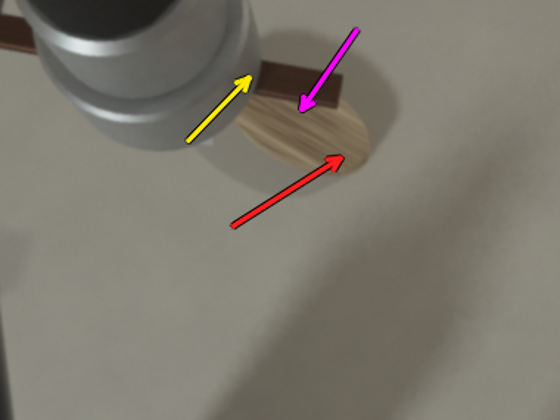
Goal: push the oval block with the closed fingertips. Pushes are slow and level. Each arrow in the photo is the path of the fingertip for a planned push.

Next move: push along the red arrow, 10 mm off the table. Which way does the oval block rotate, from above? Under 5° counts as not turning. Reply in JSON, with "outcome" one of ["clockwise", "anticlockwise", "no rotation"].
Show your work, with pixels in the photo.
The push goes from (233, 225) to (340, 158).
In the photo, it goes mostly right.
The center of mass is at (295, 119).
The push's line passes below the center of mass.
Pushing right, below the center of mass, turns it counterclockwise.
Answer: {"outcome": "anticlockwise"}
